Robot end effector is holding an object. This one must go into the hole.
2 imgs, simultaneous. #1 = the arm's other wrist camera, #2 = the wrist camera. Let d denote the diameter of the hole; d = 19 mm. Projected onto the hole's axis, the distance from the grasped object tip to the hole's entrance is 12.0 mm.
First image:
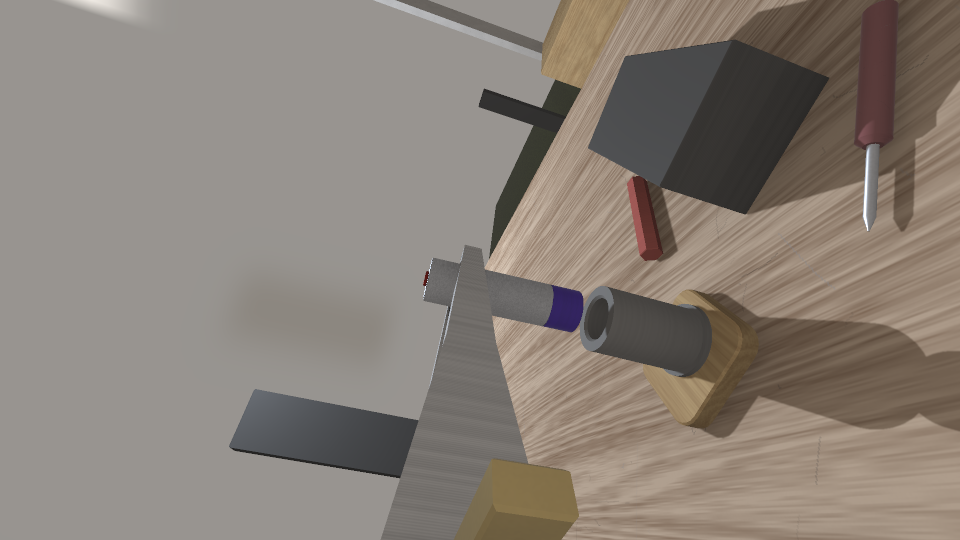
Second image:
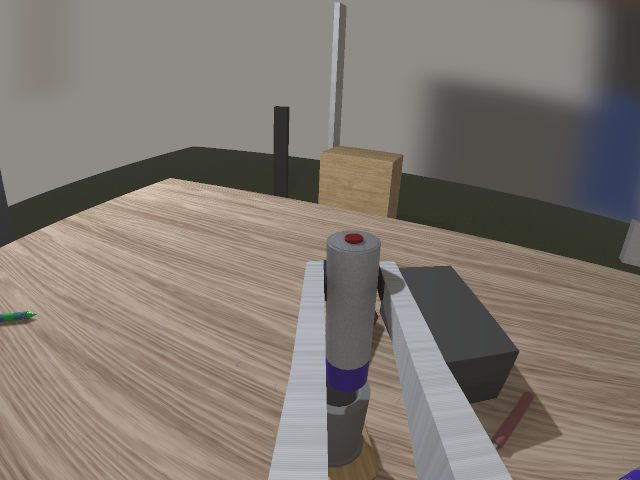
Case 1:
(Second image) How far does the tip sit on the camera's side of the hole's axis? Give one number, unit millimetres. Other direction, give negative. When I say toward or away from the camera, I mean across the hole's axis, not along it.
2.6
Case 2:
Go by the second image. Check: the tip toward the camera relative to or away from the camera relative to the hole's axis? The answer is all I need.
toward
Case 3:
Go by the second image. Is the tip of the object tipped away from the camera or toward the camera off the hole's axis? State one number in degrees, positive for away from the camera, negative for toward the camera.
0
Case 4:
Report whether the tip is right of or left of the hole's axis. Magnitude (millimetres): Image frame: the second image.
right, 2.8 mm
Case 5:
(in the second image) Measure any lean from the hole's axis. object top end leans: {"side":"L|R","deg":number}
{"side":"L","deg":2}
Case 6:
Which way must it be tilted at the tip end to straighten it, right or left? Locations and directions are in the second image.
left
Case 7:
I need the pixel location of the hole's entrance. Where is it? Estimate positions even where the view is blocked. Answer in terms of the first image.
x=595, y=317
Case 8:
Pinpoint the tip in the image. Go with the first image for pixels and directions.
x=574, y=311
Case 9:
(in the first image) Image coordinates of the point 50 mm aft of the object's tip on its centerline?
x=462, y=286
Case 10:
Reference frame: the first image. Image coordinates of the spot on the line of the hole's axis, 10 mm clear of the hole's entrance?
x=575, y=312
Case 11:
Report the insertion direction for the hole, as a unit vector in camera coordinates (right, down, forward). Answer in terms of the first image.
[0.95, 0.25, 0.16]
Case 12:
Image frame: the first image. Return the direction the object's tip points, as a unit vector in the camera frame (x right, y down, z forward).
[0.97, 0.22, 0.14]
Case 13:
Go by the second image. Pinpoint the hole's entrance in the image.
x=338, y=389
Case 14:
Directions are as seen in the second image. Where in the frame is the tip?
x=346, y=376
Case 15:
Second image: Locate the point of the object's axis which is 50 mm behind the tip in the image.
x=352, y=278
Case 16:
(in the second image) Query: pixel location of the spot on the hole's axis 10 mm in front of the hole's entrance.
x=340, y=375
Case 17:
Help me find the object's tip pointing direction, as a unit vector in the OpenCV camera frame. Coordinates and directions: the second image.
[0.00, 0.91, 0.42]
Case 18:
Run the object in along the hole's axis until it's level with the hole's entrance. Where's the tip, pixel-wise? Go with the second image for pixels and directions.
x=344, y=394
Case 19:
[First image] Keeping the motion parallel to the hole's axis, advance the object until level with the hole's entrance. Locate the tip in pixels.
x=599, y=318
